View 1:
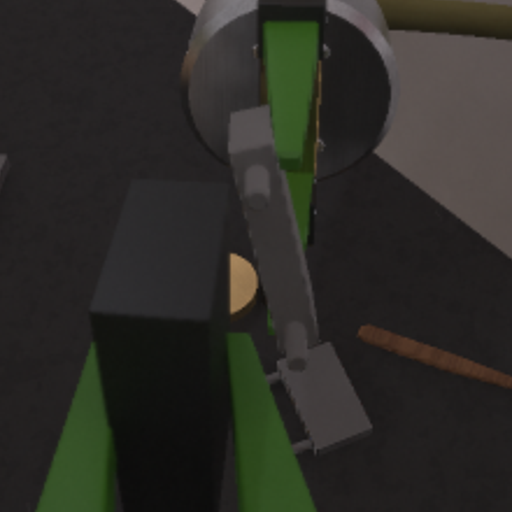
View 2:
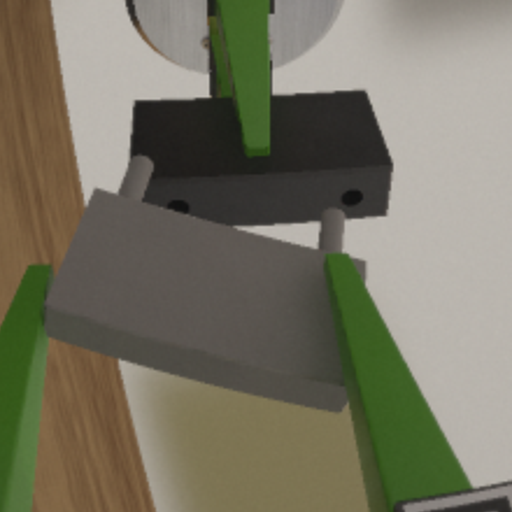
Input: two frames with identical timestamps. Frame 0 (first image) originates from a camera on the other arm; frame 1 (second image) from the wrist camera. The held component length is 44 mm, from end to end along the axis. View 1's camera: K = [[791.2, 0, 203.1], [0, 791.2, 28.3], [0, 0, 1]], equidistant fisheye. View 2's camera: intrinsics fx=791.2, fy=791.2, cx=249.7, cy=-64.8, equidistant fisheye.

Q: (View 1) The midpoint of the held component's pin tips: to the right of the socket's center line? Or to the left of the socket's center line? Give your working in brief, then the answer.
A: Leading end at [279, 287], socket at [185, 306]
Gap along the axis ≈ 14.3 mm
Pushed straight in, it lands at [276, 336]
Its miss has a component of 94.0 px to the right
Scale that way ≈ 5.28 px/mm
Offset = 94.0 / 5.28 = 17.8 mm
Answer: Right
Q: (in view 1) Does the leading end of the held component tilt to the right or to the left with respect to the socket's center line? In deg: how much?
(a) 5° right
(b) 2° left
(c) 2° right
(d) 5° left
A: c
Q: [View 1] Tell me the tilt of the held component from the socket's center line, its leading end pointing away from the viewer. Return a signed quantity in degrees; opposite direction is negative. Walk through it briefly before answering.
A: Leading end at [279, 287]
30 mm back along its center line: [274, 226]
If it were straight, that would be at [283, 202]
The difference has a component of 22.5 px away from the viewer
At about 3.32 px/mm, that's 22.5 / 3.32 = 6.8 mm
Its tail end leans asin(6.8 / 30) = 13° that way, so its leading end points toward the viewer
Answer: -13
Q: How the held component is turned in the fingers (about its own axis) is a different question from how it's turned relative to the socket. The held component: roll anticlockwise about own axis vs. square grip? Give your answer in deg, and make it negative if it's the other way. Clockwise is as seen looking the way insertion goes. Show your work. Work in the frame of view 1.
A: Across its leading end, its midline runs from [268, 289] to [290, 285]
Square in the fingers, that would run from [267, 287] to [290, 287]
So it's rolled about 13° clockwise
Answer: -13
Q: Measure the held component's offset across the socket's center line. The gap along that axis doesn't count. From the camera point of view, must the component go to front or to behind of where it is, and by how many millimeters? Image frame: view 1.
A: To front, 5.6 mm
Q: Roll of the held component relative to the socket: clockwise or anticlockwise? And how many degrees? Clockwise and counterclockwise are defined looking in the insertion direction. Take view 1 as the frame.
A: Clockwise, 14°
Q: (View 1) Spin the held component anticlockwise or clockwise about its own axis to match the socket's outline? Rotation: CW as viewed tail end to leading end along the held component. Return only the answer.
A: Anticlockwise
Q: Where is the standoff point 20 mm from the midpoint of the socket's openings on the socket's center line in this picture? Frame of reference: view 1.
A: [198, 240]
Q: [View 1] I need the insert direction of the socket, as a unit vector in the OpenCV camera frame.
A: [-0.11, 0.40, -0.91]
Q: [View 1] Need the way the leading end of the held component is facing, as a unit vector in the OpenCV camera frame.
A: [-0.05, 0.19, -0.98]
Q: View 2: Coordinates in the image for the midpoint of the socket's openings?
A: [265, 204]
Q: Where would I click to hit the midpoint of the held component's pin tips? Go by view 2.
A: [238, 189]
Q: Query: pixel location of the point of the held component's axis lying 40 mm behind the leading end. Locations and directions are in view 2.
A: [200, 348]
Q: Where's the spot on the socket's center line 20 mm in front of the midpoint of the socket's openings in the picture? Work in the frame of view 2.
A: [274, 265]
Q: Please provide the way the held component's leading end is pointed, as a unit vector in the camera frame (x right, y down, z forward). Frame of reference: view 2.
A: [0.15, -0.43, 0.89]
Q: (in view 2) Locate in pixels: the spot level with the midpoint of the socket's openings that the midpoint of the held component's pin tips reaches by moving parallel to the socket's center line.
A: [233, 147]
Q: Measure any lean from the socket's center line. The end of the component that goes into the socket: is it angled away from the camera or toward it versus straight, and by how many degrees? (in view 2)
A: Toward the camera, 2°
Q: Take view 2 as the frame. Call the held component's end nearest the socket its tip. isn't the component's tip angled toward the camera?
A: yes
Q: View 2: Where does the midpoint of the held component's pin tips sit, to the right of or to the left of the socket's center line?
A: Left
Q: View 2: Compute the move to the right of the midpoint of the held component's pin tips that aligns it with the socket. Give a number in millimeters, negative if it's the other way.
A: +5.5
